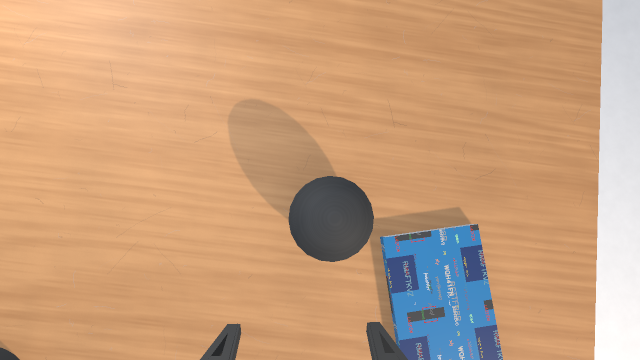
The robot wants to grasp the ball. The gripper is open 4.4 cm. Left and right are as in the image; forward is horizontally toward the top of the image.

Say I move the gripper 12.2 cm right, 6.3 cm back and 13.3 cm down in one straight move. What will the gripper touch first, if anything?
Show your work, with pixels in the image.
Path of the gripper's tip: (304, 327) to (466, 352)
Height above the table: 17.2 cm to 3.9 cm
Nothing is in the way.
Answer: Nothing

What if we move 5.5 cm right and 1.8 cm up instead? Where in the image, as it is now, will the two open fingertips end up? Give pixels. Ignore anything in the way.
(415, 346) and (556, 343)

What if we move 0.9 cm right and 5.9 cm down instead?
(280, 289) and (362, 289)
